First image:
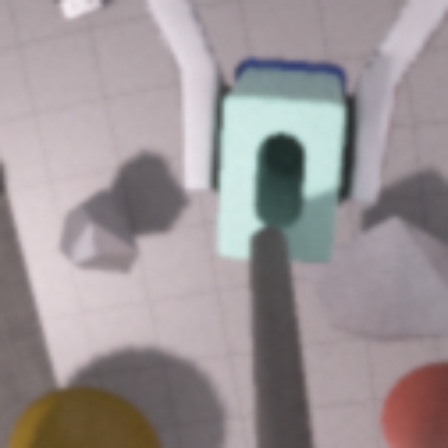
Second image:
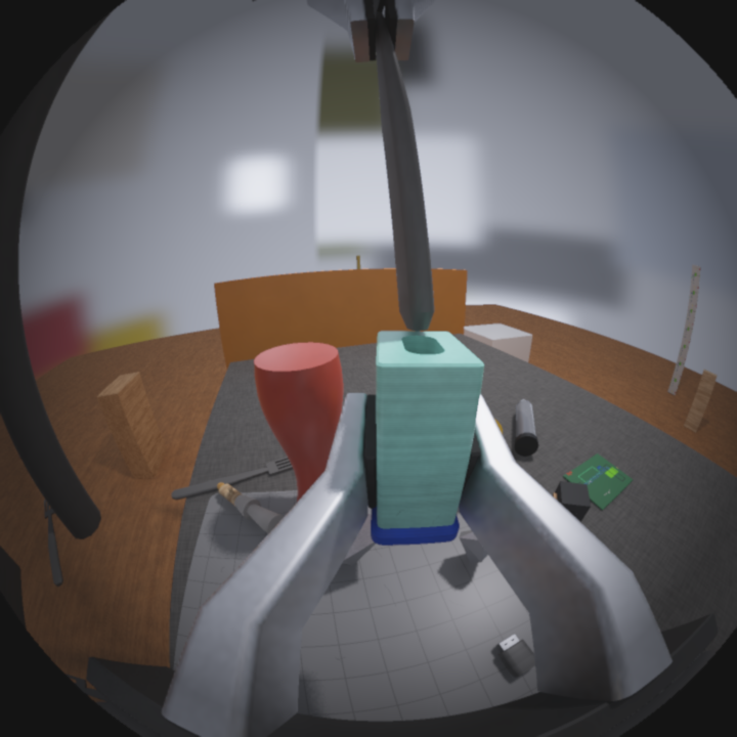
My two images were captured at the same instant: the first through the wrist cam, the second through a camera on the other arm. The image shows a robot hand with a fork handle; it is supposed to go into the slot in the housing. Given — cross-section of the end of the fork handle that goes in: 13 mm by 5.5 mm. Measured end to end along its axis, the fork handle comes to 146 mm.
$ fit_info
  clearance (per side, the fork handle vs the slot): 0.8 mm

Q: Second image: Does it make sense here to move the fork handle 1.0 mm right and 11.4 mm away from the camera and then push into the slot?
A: Not yet. That move goes the wrong way. Swing the fork handle's rear end 5.5° right and 4.3° toward the camera, pivoting on its leading end. Turn it 11.1° clockwise, as seen from its rear end. Shift the fork handle 1.0 mm right and 11.4 mm toward the camera. Then push it straight in.
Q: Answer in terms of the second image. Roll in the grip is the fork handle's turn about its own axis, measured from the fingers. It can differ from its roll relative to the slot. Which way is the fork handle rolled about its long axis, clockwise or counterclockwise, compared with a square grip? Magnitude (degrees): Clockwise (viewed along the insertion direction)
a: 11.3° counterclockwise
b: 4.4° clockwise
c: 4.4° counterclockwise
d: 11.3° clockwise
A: a
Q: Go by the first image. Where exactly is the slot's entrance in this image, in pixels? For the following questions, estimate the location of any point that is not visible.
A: [279, 181]
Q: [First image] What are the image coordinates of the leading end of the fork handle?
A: [270, 257]
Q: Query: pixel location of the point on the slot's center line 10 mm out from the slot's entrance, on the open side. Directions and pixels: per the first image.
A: [277, 198]
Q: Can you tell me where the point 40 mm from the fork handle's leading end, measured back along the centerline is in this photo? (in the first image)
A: [282, 400]
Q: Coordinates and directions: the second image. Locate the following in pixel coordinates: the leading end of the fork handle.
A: [417, 329]
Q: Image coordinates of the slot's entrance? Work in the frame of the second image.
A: [421, 343]
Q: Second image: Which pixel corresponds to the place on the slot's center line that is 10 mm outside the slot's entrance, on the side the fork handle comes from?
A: [423, 289]
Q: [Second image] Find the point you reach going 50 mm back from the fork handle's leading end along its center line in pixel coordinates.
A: [397, 130]
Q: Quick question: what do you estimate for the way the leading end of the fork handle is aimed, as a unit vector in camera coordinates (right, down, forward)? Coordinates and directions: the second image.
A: [0.08, 0.97, 0.23]
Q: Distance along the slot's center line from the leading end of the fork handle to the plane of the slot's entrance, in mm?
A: 0.6 mm
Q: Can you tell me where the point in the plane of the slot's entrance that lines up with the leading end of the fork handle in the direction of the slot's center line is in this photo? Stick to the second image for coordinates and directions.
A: [417, 331]
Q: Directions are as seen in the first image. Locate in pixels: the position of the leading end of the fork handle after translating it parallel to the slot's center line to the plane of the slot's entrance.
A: [270, 256]
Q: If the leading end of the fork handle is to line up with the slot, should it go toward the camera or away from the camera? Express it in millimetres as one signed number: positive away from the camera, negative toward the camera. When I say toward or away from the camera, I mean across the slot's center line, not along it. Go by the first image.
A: -11.4
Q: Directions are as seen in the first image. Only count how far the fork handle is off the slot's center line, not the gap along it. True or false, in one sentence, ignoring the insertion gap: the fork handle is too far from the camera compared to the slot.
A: True, it is too far from the camera.
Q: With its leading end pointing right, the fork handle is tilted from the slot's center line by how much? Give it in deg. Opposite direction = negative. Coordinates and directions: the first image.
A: -5.2
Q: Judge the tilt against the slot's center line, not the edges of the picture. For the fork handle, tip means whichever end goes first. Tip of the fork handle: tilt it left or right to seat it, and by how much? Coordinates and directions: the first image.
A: Right by 5.2°
